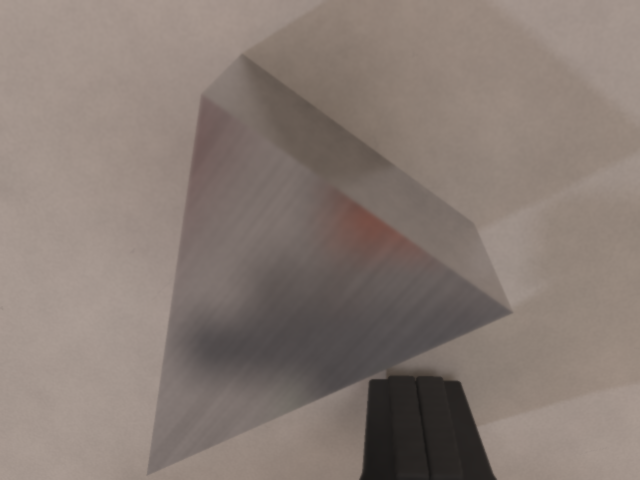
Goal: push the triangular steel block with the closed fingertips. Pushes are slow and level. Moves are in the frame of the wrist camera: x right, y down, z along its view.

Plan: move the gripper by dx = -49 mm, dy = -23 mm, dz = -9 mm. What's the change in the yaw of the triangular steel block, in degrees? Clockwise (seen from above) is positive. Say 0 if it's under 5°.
34

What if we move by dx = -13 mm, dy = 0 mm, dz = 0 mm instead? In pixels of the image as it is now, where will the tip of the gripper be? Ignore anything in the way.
(359, 414)

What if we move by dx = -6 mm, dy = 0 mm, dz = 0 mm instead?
(387, 414)
